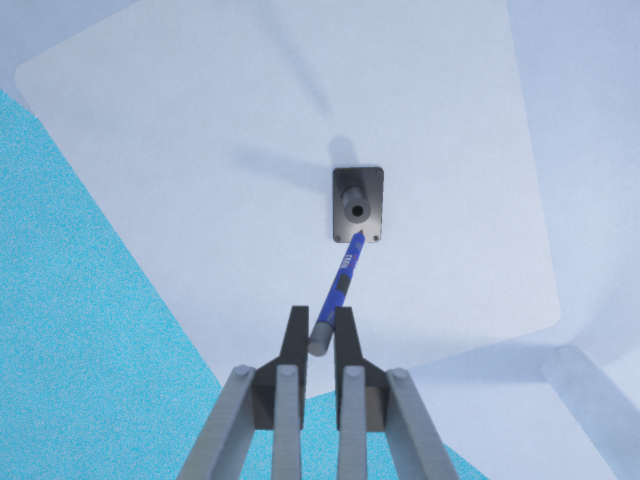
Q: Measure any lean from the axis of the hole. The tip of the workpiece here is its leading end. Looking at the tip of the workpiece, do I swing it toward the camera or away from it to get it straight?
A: Toward
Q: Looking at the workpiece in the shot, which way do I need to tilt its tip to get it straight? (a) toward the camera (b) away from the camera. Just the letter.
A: a
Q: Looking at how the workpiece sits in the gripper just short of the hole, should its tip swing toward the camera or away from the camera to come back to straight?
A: Its tip should swing 4° toward the camera.
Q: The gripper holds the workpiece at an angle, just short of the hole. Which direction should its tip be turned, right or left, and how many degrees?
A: Left, 13 degrees
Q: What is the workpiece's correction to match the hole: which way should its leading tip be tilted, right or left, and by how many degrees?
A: Left, 13 degrees
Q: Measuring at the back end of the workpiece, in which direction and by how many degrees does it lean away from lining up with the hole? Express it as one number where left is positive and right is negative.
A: +13°
